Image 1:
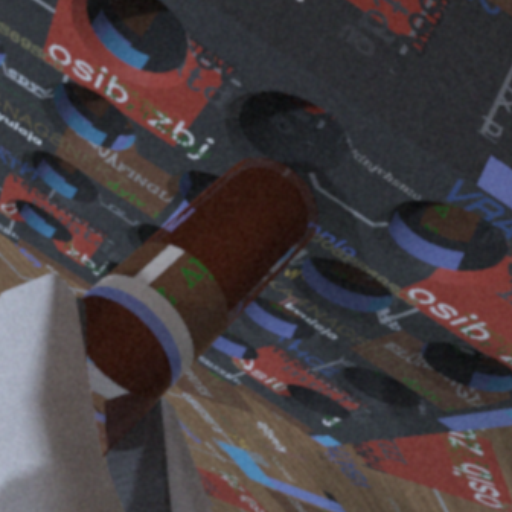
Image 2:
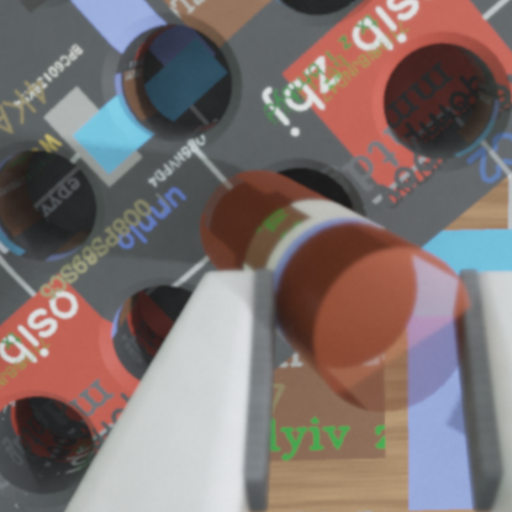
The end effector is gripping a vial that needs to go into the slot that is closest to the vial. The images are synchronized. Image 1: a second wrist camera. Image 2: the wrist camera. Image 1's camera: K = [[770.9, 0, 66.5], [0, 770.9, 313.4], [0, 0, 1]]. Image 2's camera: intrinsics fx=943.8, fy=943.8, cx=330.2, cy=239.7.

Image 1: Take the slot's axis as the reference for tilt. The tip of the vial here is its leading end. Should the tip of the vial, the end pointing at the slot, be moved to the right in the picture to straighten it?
No

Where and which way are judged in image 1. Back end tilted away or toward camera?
toward

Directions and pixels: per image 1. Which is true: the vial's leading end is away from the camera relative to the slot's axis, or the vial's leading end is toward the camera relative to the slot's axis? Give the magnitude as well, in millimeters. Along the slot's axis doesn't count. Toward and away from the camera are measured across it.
away, 7.2 mm

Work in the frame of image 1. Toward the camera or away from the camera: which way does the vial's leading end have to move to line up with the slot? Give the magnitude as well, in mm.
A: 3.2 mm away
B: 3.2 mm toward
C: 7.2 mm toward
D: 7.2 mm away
C
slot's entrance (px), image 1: (287,141)
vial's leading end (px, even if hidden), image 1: (271,203)
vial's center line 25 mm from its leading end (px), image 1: (196,275)
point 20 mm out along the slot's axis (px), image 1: (238,226)
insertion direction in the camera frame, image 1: [0.51, -0.81, 0.29]
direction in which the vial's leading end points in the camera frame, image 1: [0.65, -0.57, 0.50]
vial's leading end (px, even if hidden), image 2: (254,225)
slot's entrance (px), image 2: (299,225)
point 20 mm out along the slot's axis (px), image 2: (295,251)
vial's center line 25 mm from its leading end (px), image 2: (298,258)
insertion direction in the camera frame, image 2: [0.00, -0.23, 0.97]
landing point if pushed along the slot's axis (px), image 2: (258,215)
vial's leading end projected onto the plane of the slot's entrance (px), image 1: (291,169)

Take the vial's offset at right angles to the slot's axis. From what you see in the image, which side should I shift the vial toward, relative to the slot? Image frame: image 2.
The right

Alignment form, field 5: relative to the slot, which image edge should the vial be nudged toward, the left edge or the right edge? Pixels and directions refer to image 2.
Right edge
